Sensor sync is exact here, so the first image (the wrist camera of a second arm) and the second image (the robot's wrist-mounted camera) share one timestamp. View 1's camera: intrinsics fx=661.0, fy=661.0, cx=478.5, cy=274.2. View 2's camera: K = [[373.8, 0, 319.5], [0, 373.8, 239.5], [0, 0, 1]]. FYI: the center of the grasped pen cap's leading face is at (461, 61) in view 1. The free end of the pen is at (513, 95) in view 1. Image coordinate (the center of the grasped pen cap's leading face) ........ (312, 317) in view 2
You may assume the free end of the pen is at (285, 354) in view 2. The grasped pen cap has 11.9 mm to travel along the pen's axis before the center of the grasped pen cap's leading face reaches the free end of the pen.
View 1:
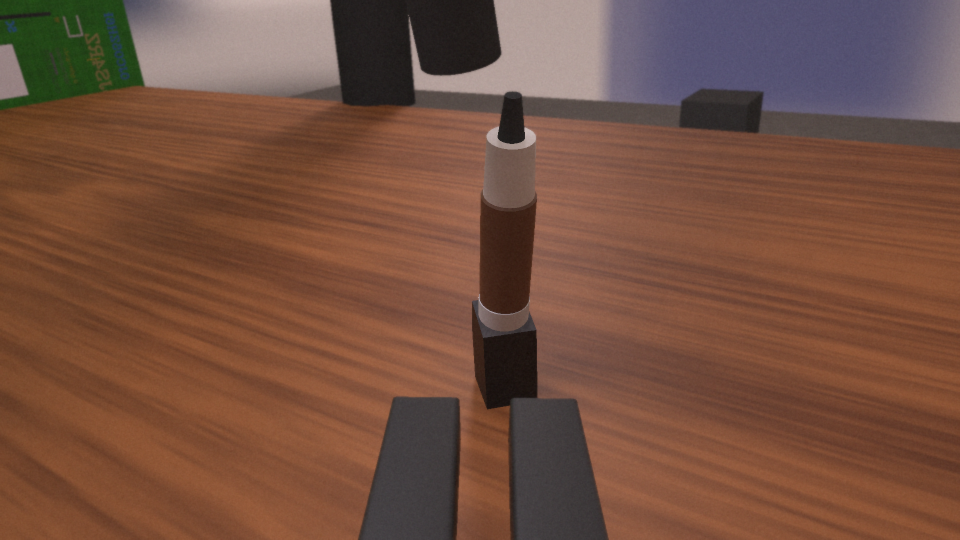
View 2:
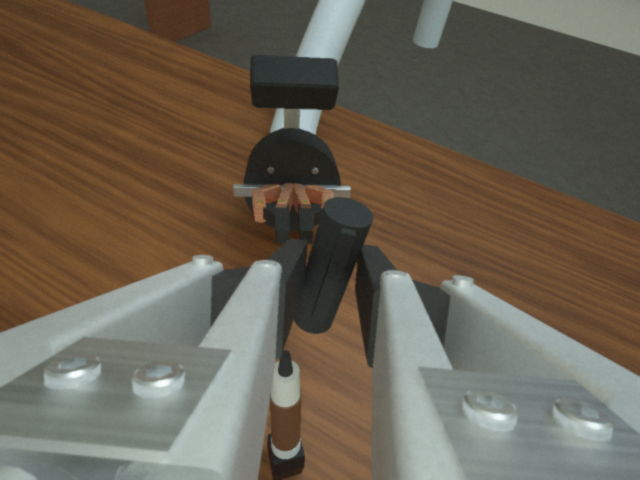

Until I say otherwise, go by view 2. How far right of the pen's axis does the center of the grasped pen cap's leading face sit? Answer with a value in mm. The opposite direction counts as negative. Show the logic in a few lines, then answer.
Leading end at (312, 317), pen at (285, 354)
Gap along the axis ≈ 11.9 mm
Pushed straight on, it lands at (311, 336)
Its miss has a component of 26.1 px right
Scale that way ≈ 2.3 px/mm
Offset = 26.1 / 2.3 = 11.3 mm
So: 11.3
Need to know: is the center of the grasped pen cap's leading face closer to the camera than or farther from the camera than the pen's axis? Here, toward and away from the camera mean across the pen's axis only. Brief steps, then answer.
View 2: leading end at (312, 317), pen at (285, 354)
View 1: leading end at (461, 61), pen at (513, 95)
Let g be the gap along the axis, d the offset away from view 2's camera, and s the offset to the right in view 2
s ≈ 11.4 mm
In view 2 it looks 14.6 mm out along the axis: 0.64 g + 0.77 d - 0.04 s = 14.6
In view 1 it looks 6.6 mm out along the axis: 0.9 g - 0.43 d = 6.6
Solving: g = 11.9 mm, d = 9.6 mm
So: Farther
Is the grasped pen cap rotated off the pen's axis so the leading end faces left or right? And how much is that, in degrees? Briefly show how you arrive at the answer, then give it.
Leading end at (312, 317)
50 mm back along its center line: (343, 225)
If it were straight, that would be at (317, 216)
The difference has a component of 25.7 px right
At about 2.82 px/mm, that's 25.7 / 2.82 = 9.1 mm
Its rear end leans asin(9.1 / 50) = 10° that way, so its leading end points left
So: Left, 10 deg
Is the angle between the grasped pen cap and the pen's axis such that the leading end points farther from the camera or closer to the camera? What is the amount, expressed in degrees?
Farther, 5 deg
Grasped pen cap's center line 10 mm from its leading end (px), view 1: (452, 12)
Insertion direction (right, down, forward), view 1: [-0.01, 0.76, 0.65]
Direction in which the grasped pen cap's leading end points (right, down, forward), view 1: [0.17, 0.81, 0.56]
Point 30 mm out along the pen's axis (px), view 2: (284, 301)
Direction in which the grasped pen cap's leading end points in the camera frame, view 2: [-0.23, 0.77, 0.60]
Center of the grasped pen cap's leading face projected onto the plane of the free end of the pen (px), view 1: (461, 112)
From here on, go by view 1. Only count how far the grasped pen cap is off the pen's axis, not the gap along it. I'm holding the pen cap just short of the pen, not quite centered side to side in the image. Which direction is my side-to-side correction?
Rightward.
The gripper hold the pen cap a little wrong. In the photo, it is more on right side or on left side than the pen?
Left side
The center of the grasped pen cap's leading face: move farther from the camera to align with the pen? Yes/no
Yes
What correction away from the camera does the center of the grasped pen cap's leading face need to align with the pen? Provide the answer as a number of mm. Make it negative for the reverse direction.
9.2
